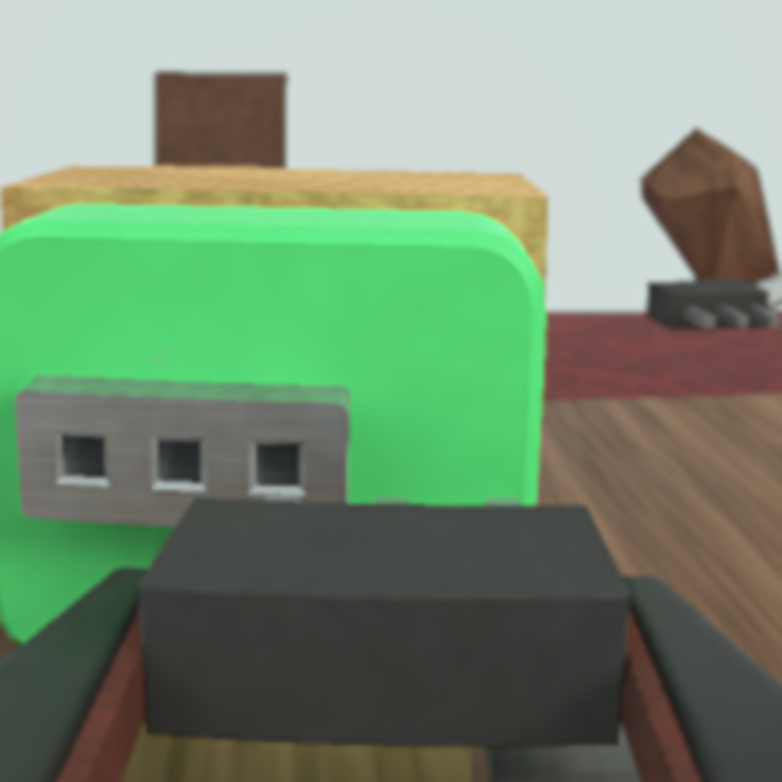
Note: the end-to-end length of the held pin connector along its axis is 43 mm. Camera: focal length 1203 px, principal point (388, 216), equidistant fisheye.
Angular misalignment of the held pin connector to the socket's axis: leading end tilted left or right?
Right
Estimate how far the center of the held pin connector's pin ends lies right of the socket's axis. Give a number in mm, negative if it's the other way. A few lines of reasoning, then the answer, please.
Leading end at (392, 512), socket at (178, 463)
Gap along the axis ≈ 11.6 mm
Pushed straight in, it lands at (393, 478)
Its miss has a component of 211.3 px right
Scale that way ≈ 8.39 px/mm
Offset = 211.3 / 8.39 = 25.2 mm
So: +25.2
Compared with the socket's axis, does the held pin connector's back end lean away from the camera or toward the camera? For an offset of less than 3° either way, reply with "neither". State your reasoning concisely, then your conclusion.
If it were straight, the held pin connector would be seen about 21° from end-on
It's seen about 17° from end-on
Its back end leans 21 - 17 = 4° toward the camera, so its leading end points away from the camera
So: Toward
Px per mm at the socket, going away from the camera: 7.7
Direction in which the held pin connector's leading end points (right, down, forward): [0.02, -0.05, 1.00]
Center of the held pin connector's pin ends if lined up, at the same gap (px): (159, 496)
